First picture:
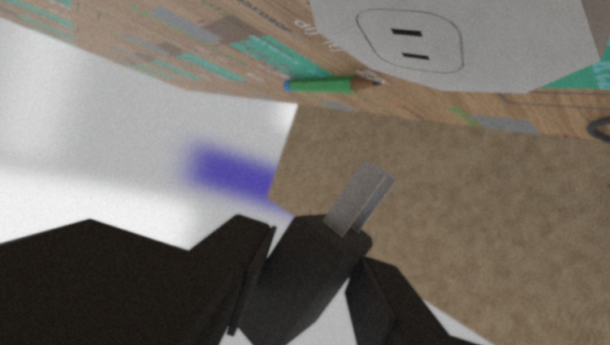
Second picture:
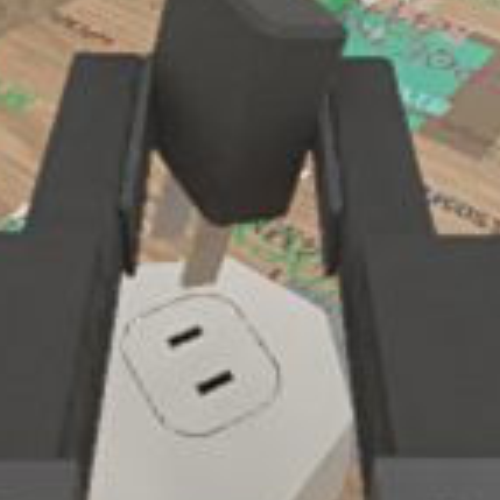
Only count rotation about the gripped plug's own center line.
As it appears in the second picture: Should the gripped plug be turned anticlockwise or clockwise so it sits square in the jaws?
Clockwise
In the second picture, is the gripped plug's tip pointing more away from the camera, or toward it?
Away
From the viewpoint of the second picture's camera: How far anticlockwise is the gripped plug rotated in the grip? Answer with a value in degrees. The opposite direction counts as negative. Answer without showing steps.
28.7
